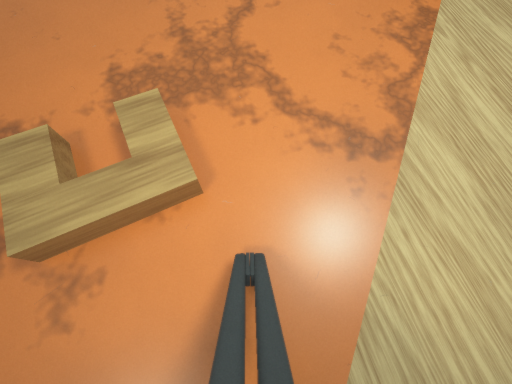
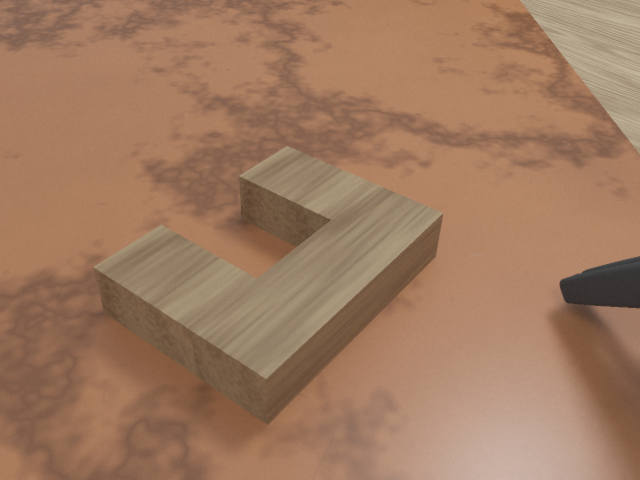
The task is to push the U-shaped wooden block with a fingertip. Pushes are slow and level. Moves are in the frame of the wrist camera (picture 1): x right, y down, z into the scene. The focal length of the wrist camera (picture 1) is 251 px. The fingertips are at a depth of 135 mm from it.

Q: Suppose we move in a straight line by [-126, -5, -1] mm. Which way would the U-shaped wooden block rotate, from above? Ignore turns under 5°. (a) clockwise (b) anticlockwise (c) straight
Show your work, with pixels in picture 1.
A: The push goes from [249, 257] to [15, 248].
In picture 1, it goes mostly left.
The center of mass is at [105, 174].
The push's line passes below the center of mass.
Pushing left, below the center of mass, turns it clockwise.
Answer: a

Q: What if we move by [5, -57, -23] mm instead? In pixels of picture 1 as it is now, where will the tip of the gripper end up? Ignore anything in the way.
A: [258, 142]

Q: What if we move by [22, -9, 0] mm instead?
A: [291, 241]
